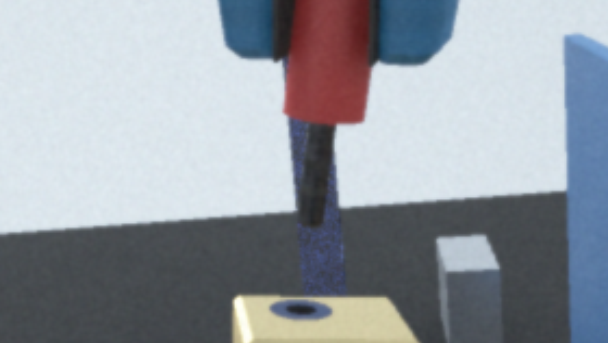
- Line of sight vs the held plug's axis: 73.9°
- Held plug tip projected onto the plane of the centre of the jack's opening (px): (305, 303)
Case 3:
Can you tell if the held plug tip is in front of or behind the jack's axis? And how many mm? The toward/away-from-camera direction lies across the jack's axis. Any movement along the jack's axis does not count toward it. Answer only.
Behind, 2.8 mm
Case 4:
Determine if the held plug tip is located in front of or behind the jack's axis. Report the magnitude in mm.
Behind, 2.8 mm
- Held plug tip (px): (309, 224)
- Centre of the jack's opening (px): (300, 309)
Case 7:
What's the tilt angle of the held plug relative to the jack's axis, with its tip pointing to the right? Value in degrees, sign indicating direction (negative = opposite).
-4.5
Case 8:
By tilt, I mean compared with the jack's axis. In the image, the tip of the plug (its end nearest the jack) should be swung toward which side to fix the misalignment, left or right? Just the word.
right
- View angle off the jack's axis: 70.9°
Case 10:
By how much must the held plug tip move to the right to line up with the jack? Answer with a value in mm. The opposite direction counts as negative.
-0.5
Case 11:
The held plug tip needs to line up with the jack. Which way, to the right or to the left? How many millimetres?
Left, 0.5 mm
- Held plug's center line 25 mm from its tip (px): (335, 25)
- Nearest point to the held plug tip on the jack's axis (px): (304, 229)
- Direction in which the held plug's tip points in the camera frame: [-0.07, 0.95, 0.30]
